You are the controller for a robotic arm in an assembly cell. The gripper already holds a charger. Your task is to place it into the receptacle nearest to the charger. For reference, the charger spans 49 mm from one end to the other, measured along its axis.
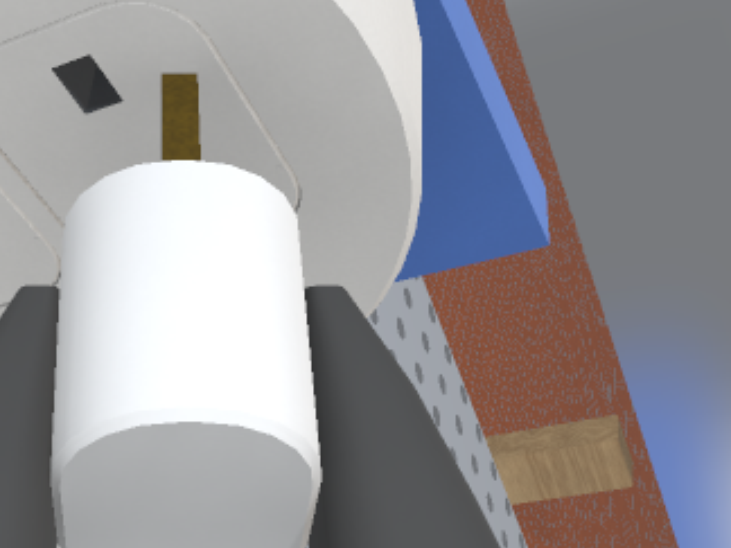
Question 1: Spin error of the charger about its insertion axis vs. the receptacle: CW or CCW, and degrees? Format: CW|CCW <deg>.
CW 30
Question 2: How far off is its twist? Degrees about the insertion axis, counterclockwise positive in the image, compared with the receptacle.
-30
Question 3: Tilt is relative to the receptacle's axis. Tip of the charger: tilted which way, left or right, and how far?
7° to the left
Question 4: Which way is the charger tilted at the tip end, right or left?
Left
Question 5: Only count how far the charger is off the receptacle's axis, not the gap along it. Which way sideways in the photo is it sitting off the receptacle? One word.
right
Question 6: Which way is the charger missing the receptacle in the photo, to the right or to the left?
It's missing it to the right.
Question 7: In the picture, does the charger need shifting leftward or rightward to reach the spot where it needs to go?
It needs shifting leftward.
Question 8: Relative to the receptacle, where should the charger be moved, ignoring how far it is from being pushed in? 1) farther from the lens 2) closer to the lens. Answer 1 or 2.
1
